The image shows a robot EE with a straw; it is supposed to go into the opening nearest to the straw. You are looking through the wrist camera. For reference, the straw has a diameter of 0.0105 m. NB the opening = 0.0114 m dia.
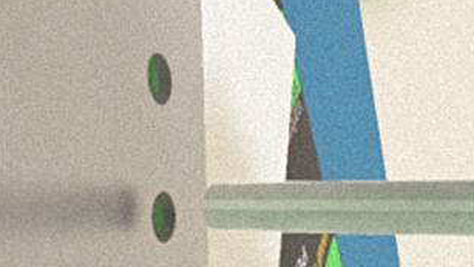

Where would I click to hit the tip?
(217, 206)
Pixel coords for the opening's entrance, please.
(164, 217)
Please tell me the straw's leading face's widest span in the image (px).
47 px
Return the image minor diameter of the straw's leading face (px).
27 px
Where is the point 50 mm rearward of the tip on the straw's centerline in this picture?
(438, 207)
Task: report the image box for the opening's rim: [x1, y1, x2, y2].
[151, 191, 175, 243]
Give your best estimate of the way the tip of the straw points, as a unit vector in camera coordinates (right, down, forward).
[-0.87, -0.02, 0.50]
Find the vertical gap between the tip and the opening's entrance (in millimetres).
11 mm
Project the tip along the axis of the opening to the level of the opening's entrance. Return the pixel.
(172, 207)
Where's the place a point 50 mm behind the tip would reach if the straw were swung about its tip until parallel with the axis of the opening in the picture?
(449, 202)
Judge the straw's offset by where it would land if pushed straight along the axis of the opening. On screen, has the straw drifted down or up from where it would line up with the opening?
Up
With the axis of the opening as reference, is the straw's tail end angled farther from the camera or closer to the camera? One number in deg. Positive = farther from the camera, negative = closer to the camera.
-12
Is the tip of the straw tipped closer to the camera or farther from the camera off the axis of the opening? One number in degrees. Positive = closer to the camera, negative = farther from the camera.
-12
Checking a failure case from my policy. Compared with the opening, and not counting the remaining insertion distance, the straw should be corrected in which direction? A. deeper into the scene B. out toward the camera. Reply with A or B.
B
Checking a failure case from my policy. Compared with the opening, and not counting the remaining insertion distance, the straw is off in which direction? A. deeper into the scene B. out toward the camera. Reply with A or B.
A
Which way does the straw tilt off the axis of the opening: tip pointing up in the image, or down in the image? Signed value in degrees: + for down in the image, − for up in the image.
-1
